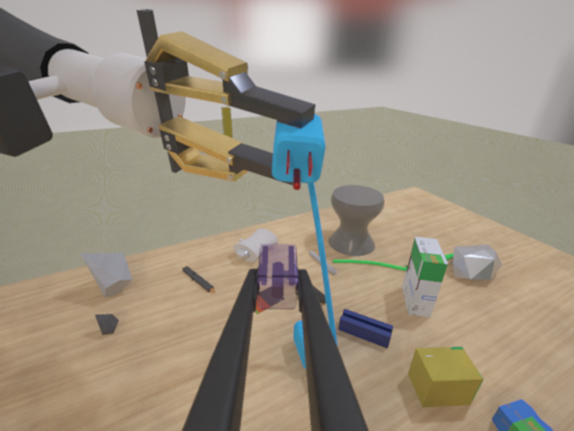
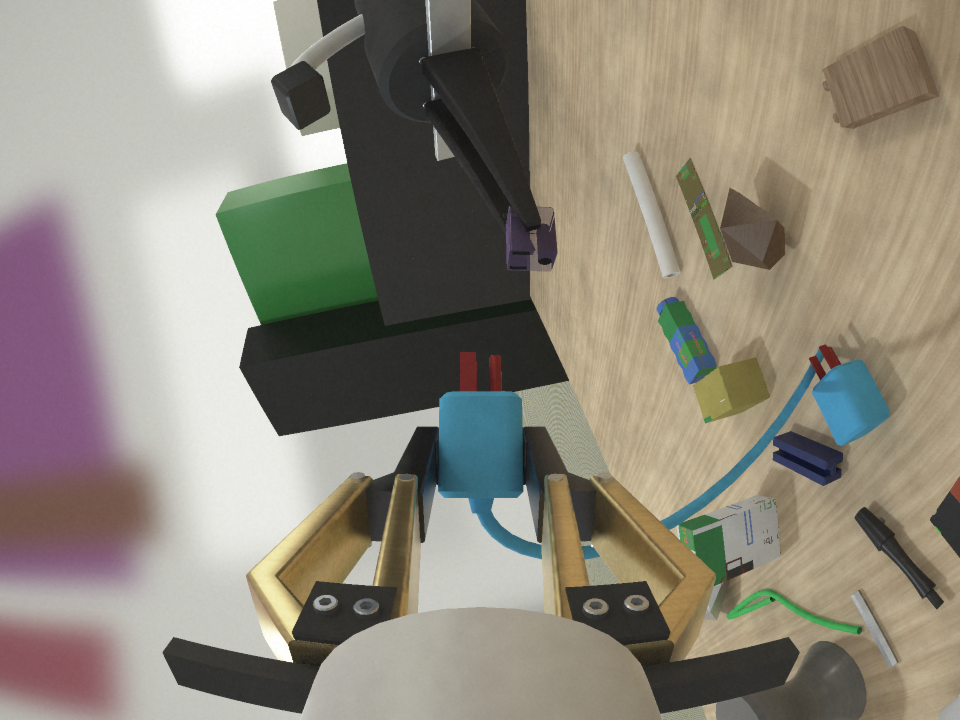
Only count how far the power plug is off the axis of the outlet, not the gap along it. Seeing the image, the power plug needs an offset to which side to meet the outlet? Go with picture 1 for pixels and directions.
The left

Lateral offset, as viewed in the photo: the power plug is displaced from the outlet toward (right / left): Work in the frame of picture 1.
Right

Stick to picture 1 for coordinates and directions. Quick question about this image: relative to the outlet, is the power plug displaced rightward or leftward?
It's displaced rightward.

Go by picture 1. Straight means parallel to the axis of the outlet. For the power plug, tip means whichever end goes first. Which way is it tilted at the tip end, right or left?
left

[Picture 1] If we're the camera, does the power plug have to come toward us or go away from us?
away from us

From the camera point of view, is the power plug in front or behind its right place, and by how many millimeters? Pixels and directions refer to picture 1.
In front, 21 mm
